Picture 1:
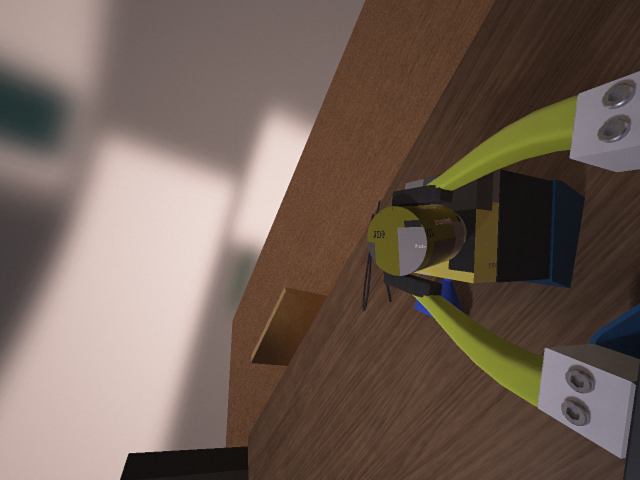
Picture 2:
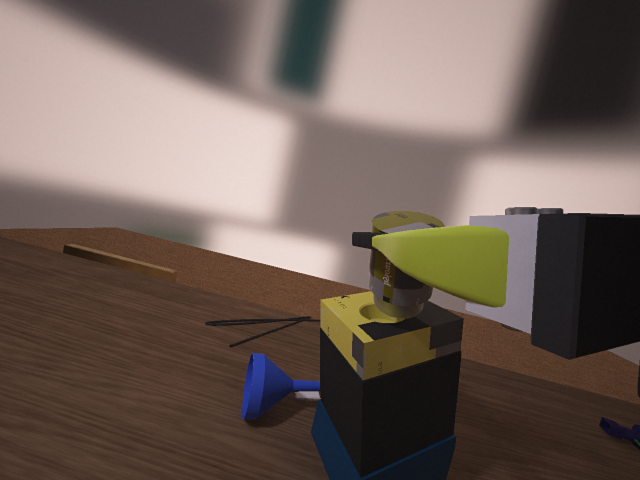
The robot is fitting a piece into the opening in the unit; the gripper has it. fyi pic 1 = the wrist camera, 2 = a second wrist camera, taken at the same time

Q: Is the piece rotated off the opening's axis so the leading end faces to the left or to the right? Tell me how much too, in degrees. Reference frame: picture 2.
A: left, 2°

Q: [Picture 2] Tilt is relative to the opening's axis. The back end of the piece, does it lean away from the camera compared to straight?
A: No

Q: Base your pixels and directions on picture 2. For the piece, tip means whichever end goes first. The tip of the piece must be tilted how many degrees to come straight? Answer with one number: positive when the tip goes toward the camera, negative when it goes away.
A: +16°

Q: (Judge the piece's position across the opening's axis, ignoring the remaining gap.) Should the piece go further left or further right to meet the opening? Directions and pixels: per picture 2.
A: left

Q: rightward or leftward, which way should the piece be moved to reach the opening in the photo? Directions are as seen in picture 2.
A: leftward

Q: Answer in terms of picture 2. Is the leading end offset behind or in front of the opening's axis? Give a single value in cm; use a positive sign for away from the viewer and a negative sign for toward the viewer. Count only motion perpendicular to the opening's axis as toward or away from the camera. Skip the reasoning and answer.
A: -1.21
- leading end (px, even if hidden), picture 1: x=443, y=232
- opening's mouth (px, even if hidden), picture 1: x=438, y=233
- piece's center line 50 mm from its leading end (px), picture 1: x=400, y=240
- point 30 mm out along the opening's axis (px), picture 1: x=407, y=231
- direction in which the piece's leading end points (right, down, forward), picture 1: [0.78, -0.11, 0.62]
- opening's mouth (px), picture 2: x=382, y=311
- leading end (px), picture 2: x=397, y=302
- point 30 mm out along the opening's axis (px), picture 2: x=383, y=271
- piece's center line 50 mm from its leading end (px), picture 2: x=405, y=232
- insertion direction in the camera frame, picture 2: [0.01, 0.98, 0.17]
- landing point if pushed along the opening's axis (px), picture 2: x=396, y=321
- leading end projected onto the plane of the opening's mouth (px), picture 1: x=456, y=232

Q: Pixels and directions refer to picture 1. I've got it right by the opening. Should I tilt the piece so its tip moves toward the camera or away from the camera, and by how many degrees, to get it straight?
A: Tip toward the camera, 14°

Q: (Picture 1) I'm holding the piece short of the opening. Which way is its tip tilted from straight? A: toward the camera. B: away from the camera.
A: B

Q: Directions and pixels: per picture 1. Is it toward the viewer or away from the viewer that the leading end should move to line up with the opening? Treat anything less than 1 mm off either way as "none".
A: away

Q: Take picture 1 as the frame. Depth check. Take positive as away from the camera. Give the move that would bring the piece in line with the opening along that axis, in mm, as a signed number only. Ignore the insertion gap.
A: +15.5
